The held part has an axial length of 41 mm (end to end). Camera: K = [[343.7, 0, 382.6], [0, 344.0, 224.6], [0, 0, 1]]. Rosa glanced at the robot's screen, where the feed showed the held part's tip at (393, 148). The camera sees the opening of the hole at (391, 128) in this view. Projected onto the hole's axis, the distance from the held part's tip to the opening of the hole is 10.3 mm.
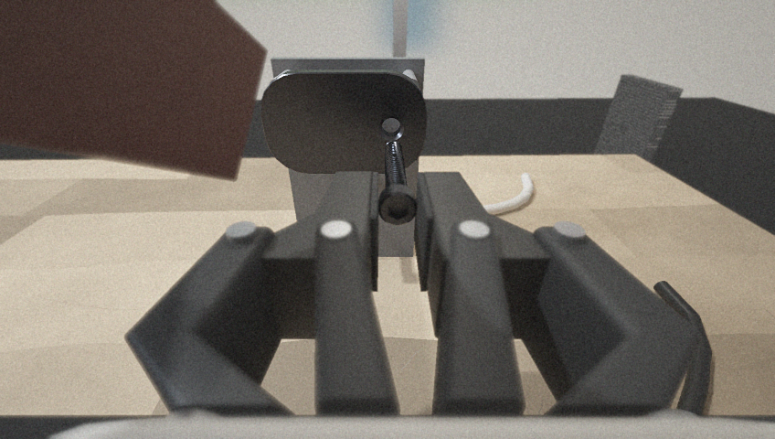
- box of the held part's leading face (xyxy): [385, 140, 401, 156]
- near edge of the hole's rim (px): (390, 118)
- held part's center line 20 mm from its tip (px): (395, 173)
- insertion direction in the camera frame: [0.00, -0.54, 0.84]
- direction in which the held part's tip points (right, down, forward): [0.00, -0.54, 0.84]
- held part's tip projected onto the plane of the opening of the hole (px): (392, 138)
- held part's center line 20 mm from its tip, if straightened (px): (395, 173)

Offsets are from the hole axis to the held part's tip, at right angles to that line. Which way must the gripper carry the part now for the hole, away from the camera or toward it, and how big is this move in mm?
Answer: Toward the camera, 3.6 mm.

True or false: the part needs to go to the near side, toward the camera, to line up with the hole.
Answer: True
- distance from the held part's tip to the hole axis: 3.7 mm
